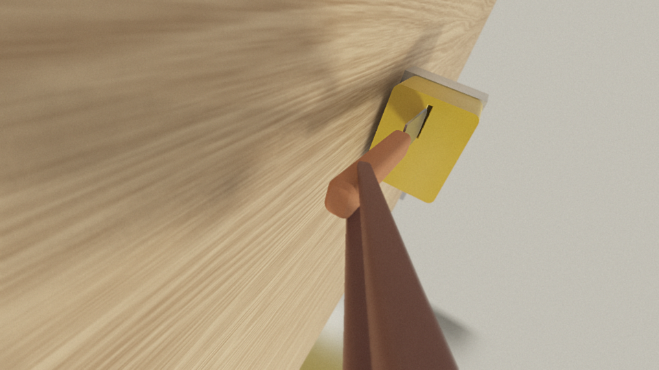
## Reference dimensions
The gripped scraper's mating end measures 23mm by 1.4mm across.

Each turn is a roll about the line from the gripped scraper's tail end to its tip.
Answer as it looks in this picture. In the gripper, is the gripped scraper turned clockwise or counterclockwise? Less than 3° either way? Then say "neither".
neither
